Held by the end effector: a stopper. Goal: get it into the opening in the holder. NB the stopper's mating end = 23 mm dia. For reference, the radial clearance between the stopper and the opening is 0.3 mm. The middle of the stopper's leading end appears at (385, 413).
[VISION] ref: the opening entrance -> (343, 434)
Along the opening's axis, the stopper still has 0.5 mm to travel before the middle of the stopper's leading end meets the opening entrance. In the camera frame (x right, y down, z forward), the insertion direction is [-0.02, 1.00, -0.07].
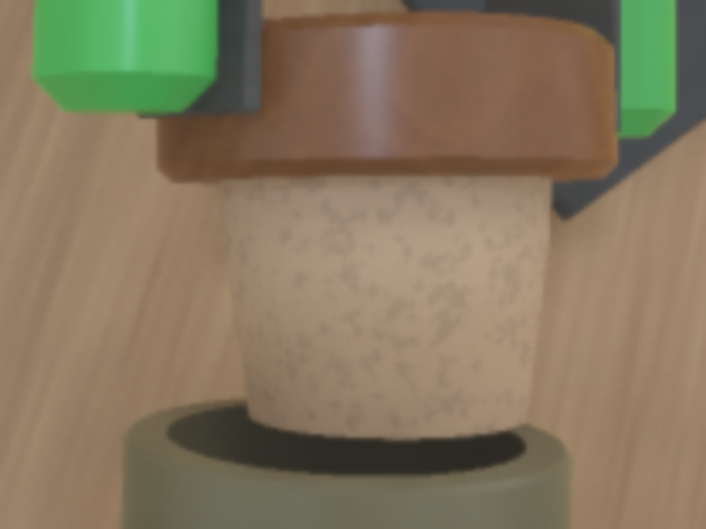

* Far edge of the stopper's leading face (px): (384, 394)
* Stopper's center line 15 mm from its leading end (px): (381, 199)
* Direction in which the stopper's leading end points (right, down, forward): [0.01, 1.00, -0.10]
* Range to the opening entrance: 8.7 cm
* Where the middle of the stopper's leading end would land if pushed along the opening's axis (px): (385, 421)
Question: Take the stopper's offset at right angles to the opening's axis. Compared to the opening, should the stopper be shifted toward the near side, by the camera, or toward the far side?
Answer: Toward the near side, 5.1 mm.
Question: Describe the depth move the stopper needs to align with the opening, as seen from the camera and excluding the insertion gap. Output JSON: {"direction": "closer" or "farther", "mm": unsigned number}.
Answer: {"direction": "closer", "mm": 5.1}
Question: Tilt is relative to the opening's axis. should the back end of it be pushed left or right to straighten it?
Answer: right
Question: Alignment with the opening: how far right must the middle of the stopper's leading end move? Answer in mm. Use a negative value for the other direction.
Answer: -2.8
